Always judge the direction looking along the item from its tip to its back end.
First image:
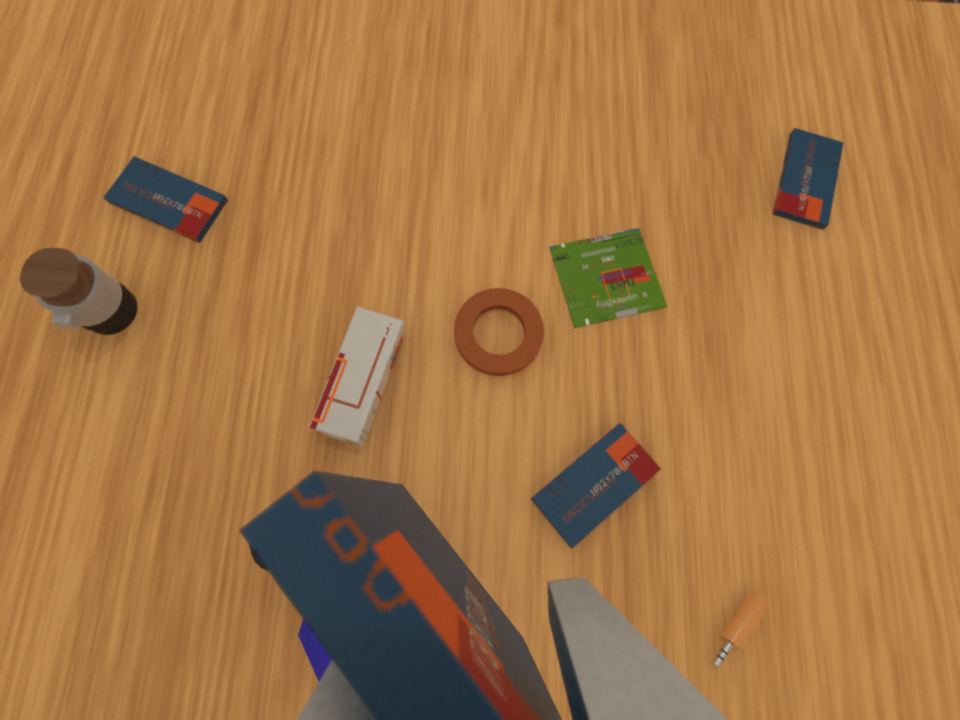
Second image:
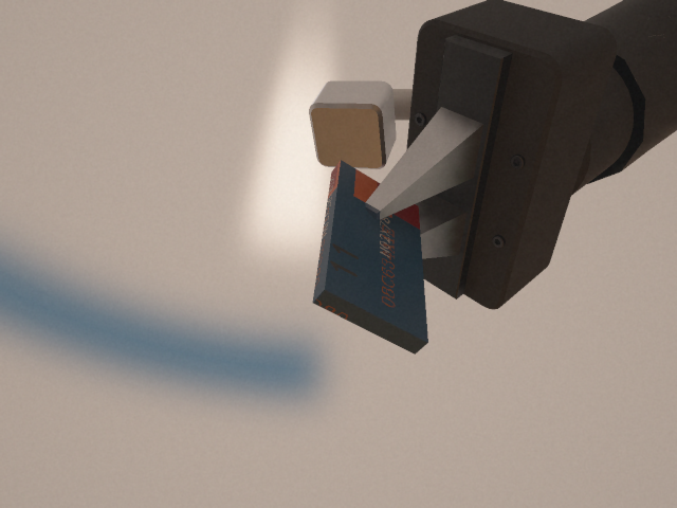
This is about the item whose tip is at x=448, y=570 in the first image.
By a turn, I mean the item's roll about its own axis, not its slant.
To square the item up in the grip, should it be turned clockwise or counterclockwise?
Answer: counterclockwise

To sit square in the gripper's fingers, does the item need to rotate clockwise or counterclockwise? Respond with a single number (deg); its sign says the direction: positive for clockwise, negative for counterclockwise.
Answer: -32
